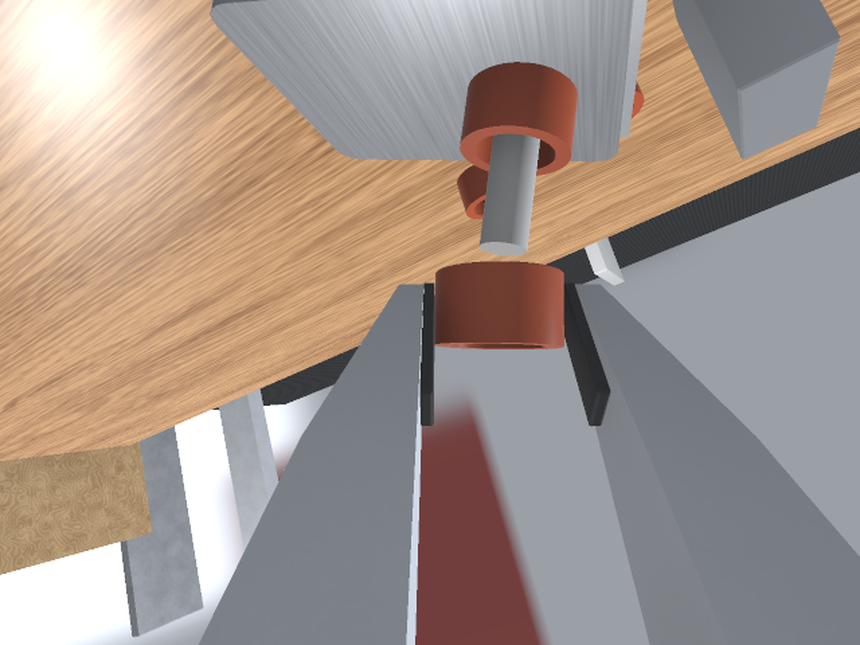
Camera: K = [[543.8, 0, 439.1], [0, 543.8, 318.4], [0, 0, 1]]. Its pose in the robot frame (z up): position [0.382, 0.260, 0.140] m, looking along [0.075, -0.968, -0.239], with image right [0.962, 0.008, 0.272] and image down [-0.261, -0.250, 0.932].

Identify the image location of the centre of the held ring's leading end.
[498, 274]

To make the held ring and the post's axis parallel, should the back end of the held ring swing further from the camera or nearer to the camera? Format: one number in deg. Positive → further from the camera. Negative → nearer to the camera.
-2

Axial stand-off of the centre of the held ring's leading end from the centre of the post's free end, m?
0.0095 m

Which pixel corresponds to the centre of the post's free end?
[503, 249]

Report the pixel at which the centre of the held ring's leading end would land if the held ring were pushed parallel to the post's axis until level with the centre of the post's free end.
[503, 233]

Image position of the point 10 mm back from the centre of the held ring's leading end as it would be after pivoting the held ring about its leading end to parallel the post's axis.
[493, 317]

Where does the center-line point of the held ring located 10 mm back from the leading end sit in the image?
[498, 318]

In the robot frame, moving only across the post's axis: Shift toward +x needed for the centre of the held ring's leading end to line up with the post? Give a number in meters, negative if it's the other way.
+0.0017

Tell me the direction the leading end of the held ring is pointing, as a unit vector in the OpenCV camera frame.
[0.02, -0.99, 0.10]

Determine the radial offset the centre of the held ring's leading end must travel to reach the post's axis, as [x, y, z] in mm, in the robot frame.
[1.7, -13.0, -0.9]

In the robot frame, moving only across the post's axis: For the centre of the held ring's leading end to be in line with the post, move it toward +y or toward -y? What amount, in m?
0.0130 m -y

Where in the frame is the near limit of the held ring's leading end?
[500, 260]

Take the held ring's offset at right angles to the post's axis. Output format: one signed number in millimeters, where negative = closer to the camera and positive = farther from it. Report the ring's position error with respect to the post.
-13.1

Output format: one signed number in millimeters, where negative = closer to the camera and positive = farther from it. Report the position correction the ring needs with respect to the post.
13.1

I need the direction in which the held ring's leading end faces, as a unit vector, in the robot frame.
[0.29, 0.15, -0.95]

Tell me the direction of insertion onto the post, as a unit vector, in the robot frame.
[0.40, 0.12, -0.91]

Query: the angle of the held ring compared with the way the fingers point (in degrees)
46

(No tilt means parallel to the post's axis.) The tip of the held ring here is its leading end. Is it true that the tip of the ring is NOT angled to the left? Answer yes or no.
no

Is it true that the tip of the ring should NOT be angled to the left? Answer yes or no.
yes
